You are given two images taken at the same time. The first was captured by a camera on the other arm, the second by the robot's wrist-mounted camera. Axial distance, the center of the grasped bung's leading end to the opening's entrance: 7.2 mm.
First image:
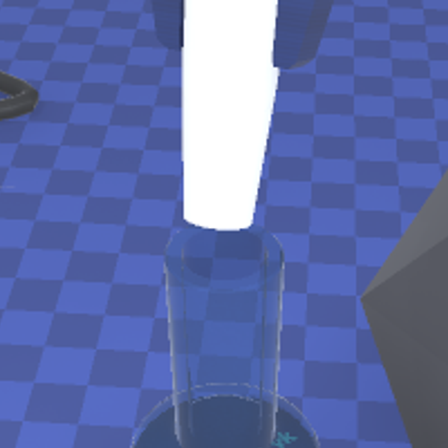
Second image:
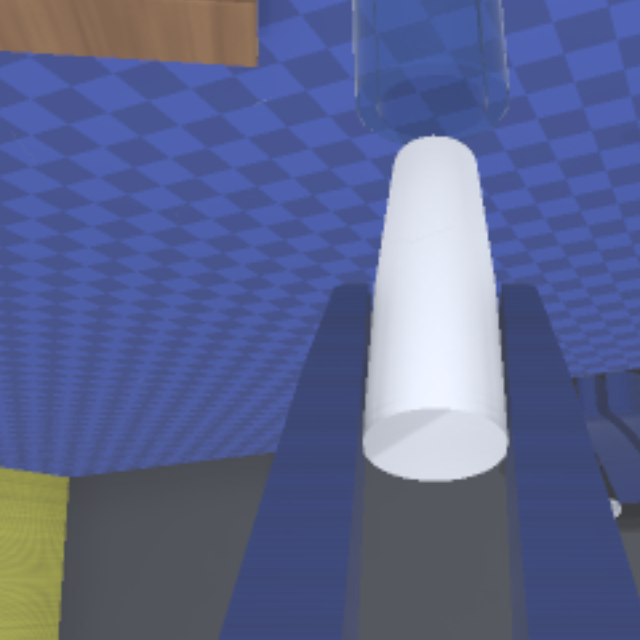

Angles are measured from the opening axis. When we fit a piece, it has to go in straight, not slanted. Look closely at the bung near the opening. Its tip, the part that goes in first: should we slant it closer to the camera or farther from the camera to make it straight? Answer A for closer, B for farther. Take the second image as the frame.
A

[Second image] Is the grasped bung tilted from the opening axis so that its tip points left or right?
Right

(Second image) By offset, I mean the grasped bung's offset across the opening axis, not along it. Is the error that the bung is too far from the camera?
Yes

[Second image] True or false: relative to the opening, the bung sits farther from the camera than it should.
True
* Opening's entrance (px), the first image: (224, 252)
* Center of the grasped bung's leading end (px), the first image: (217, 219)
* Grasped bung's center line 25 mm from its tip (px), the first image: (233, 30)
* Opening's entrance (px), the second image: (433, 108)
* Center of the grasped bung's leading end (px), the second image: (435, 169)
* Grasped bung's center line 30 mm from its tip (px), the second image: (435, 371)
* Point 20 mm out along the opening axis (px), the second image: (442, 260)
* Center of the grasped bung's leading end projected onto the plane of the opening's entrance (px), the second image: (432, 117)
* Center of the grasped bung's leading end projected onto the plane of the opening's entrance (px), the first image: (218, 259)
